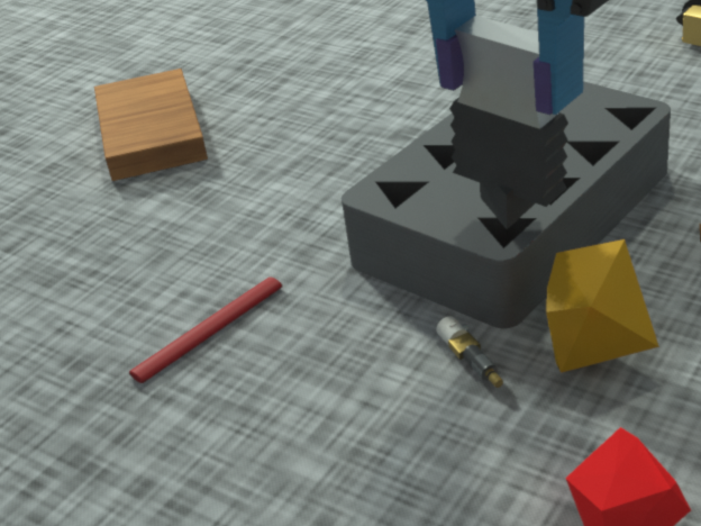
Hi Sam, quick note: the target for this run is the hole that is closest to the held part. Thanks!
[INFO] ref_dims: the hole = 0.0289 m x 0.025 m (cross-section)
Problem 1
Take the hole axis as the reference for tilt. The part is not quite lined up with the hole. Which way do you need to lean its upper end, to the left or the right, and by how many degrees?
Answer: To the left, 2°
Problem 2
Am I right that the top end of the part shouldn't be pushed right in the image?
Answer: Yes
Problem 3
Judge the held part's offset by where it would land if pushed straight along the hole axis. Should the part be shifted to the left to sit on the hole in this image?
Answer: Yes
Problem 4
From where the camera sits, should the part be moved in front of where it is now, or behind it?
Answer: in front
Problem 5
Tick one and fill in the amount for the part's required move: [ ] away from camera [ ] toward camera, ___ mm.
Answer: Toward camera, 3 mm
